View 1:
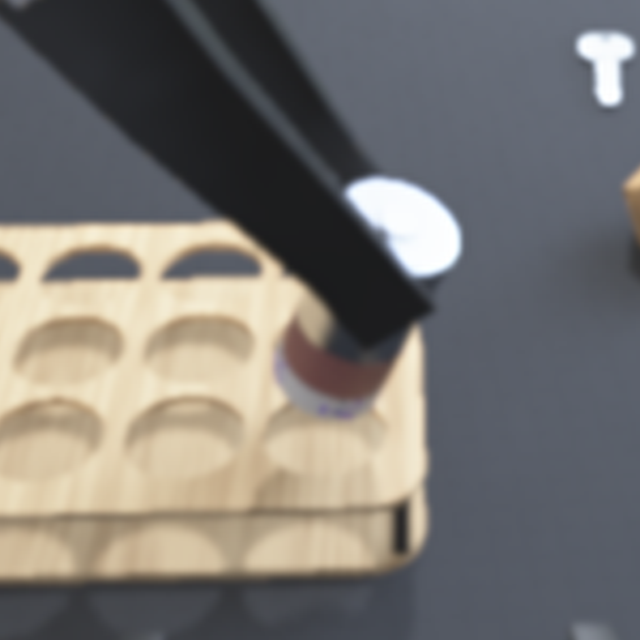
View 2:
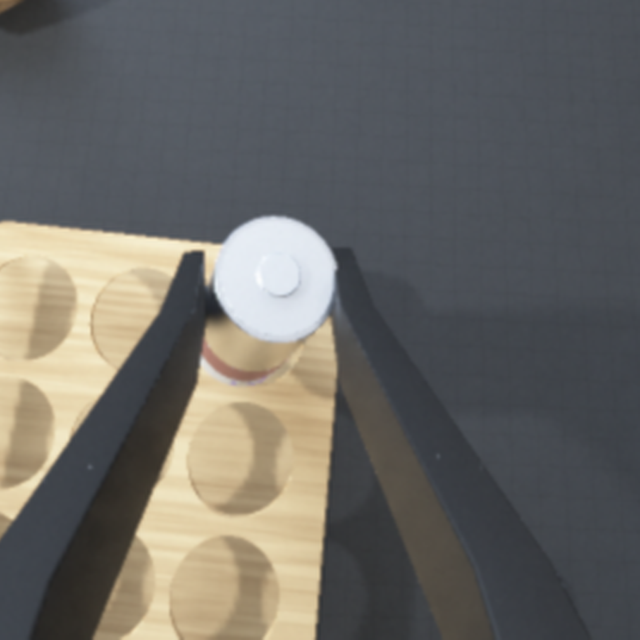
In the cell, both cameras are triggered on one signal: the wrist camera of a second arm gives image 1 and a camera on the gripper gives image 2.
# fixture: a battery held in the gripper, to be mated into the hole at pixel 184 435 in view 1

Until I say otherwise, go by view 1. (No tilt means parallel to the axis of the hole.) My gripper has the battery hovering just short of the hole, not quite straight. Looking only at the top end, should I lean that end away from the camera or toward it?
Away from the camera.
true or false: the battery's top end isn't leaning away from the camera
true
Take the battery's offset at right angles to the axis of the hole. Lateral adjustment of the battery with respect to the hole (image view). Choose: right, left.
Left
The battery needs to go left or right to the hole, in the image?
Left
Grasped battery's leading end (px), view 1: (326, 376)
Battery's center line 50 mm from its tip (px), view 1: (399, 225)
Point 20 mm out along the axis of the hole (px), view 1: (175, 368)
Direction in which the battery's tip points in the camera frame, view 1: [-0.34, 0.68, 0.65]
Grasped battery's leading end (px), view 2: (241, 333)
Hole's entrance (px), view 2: (240, 459)
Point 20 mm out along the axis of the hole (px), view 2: (236, 483)
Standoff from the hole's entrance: 14 mm
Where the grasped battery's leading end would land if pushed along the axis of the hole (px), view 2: (243, 327)
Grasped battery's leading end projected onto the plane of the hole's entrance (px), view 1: (329, 422)
